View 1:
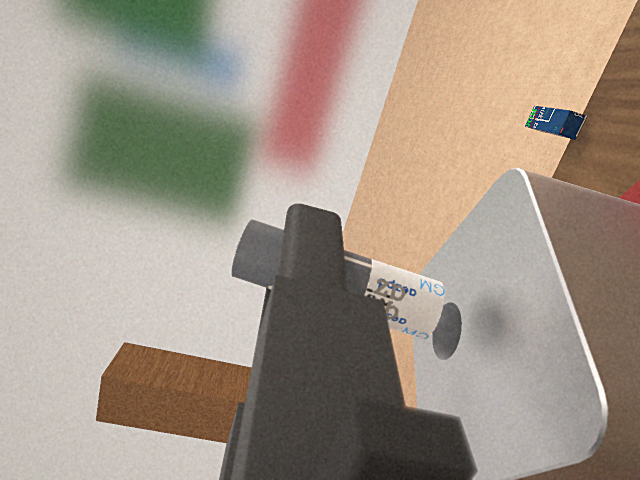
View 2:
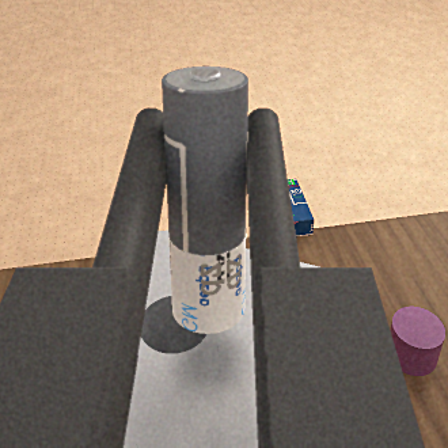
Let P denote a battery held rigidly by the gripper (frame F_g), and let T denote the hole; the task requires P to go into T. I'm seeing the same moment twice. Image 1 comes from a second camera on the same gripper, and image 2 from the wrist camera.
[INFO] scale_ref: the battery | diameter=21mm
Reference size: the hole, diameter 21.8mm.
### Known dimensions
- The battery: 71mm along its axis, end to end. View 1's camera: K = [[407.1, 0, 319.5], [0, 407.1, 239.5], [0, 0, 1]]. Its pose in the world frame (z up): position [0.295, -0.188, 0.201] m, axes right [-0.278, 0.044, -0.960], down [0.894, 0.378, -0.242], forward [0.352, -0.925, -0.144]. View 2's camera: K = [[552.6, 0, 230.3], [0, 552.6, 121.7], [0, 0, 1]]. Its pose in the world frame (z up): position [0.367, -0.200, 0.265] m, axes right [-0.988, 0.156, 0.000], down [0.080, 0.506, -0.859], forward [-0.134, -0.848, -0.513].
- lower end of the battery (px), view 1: (431, 310)
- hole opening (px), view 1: (446, 330)
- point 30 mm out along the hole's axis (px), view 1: (371, 313)
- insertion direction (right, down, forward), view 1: [0.96, 0.24, 0.14]
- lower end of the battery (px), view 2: (208, 308)
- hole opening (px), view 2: (174, 322)
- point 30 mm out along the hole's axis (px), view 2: (169, 250)
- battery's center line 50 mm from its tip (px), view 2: (206, 152)
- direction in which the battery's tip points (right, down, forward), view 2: [0.00, 0.92, 0.38]
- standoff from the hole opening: 11.9 mm
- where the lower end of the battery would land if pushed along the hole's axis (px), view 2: (209, 335)
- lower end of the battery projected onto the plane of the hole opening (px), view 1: (462, 317)

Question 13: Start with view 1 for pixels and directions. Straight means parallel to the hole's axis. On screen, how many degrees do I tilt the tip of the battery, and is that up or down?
5°, up

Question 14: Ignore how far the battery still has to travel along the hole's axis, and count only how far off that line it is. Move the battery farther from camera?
Yes

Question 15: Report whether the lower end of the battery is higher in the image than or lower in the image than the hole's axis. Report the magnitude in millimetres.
higher, 5.9 mm

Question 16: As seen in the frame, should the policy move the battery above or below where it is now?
Below

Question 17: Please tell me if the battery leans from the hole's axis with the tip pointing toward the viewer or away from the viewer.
toward

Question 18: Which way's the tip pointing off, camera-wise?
Toward the camera.
